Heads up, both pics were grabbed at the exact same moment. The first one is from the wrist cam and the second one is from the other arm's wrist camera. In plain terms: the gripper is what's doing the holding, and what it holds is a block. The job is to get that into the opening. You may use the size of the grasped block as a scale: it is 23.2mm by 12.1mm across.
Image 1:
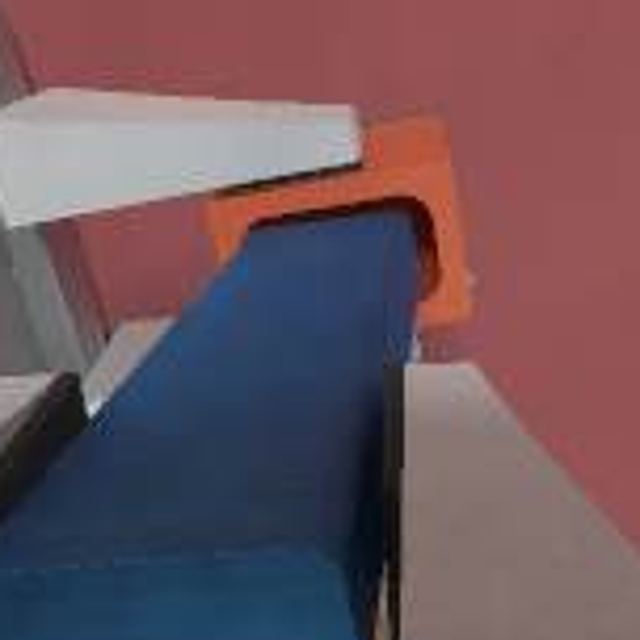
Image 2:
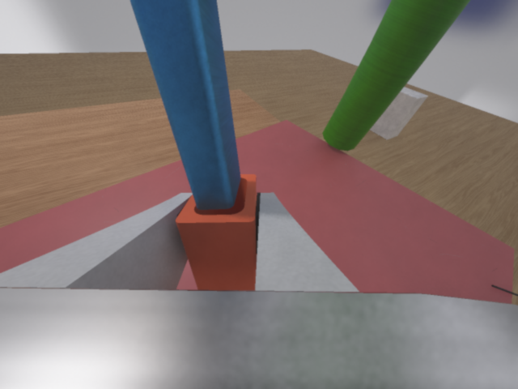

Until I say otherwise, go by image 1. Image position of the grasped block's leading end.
[334, 261]

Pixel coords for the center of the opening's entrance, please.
[341, 261]

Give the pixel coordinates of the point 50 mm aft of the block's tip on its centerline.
[262, 415]

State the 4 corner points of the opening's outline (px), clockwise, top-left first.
[233, 222], [428, 189], [446, 299], [261, 328]

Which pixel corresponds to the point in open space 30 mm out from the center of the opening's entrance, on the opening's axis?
[323, 346]

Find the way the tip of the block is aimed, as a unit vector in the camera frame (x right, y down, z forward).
[0.07, -0.38, 0.92]

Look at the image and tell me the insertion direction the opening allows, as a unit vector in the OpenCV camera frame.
[0.03, -0.43, 0.90]

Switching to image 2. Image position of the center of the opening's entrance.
[224, 192]

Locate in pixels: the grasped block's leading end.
[221, 190]

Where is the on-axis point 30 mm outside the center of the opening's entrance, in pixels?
[212, 101]

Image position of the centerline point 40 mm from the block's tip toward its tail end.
[191, 47]

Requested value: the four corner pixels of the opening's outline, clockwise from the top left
[211, 177], [248, 177], [243, 214], [190, 215]

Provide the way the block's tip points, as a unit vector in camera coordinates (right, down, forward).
[0.07, 0.84, 0.53]

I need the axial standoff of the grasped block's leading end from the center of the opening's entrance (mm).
1.6 mm

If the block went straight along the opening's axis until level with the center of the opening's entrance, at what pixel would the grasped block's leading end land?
[222, 193]

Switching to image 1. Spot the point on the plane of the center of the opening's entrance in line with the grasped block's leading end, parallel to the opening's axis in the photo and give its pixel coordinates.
[334, 258]

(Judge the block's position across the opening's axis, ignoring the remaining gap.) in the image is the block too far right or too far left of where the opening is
too far left

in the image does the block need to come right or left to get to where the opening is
right

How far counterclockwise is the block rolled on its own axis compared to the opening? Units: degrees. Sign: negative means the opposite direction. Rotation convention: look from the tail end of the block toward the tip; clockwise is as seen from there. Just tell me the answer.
-2

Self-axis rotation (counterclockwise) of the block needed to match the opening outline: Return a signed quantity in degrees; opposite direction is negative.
2

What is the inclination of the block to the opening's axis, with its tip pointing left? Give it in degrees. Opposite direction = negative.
-3

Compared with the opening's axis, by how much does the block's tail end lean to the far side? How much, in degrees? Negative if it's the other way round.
-2

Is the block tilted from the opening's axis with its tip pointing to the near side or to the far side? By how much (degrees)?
Far side, 2°

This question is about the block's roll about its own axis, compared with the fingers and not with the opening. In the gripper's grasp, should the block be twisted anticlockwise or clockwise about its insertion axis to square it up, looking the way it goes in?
Clockwise

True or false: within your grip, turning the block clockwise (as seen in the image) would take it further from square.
False

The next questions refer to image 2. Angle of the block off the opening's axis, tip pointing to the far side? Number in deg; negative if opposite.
2

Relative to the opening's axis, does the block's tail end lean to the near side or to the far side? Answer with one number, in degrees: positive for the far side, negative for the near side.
-2

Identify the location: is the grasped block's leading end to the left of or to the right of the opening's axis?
Left
